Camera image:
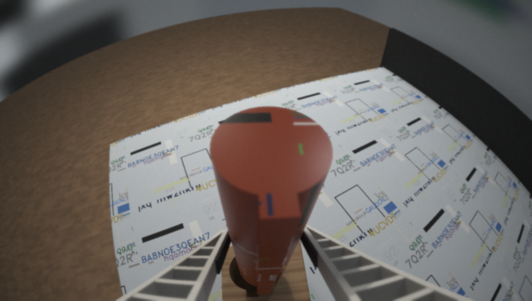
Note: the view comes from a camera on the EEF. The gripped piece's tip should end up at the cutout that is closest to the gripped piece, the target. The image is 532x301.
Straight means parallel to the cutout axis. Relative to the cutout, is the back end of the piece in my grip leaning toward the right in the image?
Yes

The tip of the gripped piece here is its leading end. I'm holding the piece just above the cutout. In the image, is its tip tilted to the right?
No

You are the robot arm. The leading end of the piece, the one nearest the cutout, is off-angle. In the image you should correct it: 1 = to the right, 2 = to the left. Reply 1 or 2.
1

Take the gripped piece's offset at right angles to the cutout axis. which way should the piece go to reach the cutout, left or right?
left

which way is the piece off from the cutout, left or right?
right
